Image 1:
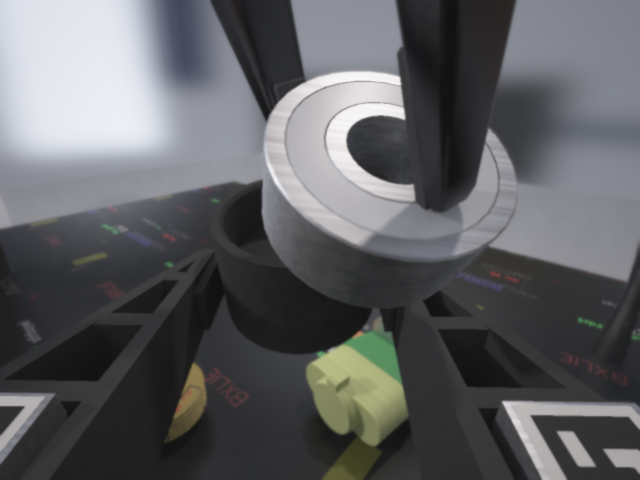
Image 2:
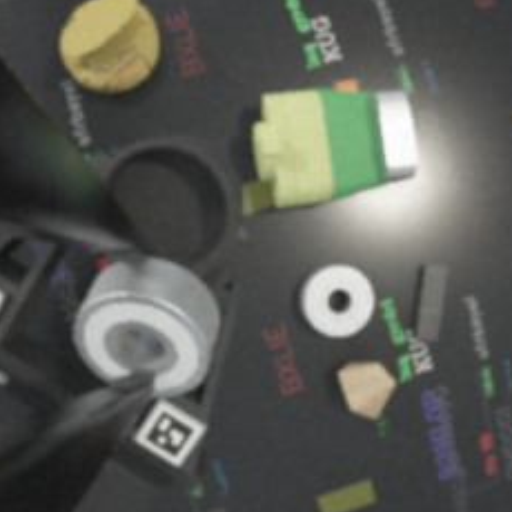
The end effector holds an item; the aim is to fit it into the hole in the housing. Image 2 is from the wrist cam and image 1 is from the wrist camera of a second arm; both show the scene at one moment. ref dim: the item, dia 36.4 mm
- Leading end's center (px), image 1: [365, 211]
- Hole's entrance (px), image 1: [298, 211]
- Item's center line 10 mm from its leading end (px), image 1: [383, 171]
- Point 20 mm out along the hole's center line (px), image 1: [294, 132]
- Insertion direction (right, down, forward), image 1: [0.01, 0.81, 0.59]
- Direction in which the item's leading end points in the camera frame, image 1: [-0.14, 0.53, 0.84]
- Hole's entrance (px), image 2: [161, 213]
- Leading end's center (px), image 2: [154, 312]
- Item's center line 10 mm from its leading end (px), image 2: [145, 336]
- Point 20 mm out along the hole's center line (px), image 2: [145, 225]
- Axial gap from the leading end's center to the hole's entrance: 13.1 mm
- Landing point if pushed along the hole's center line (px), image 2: [163, 298]
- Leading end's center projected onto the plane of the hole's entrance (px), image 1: [360, 267]
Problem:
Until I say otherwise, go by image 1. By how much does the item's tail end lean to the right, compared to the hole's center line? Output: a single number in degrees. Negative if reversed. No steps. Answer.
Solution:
9
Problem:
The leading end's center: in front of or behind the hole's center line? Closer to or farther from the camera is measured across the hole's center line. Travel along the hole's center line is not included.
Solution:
In front
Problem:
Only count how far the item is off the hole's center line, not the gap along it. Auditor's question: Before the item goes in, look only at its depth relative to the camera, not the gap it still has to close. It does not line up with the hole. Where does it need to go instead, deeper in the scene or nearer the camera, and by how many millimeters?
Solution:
Deeper in the scene, 20.9 mm
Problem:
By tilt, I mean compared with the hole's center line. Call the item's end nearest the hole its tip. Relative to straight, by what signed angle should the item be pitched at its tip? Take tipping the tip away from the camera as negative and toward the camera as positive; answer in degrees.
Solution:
+21°
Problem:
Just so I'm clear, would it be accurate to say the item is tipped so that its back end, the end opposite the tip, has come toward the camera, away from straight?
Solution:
Yes
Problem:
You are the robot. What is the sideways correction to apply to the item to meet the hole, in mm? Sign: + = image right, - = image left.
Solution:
-14.0 mm
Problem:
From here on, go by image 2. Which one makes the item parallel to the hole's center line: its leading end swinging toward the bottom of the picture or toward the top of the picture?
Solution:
Down
